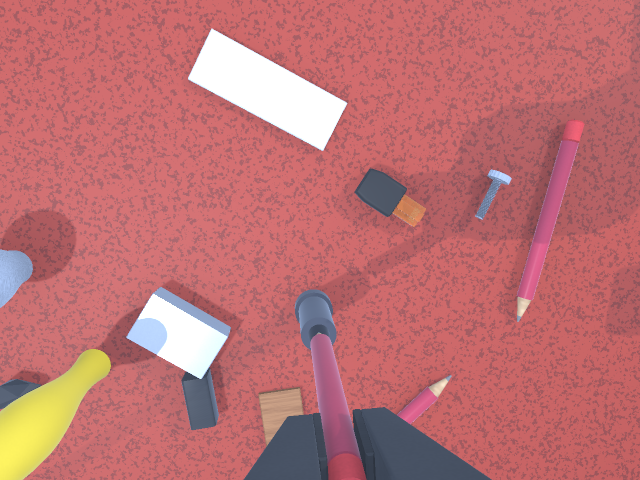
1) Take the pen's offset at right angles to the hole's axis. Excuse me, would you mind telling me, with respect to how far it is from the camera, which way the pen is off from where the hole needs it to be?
Too near the camera
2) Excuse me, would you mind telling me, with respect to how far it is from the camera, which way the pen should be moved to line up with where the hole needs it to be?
Farther from the camera
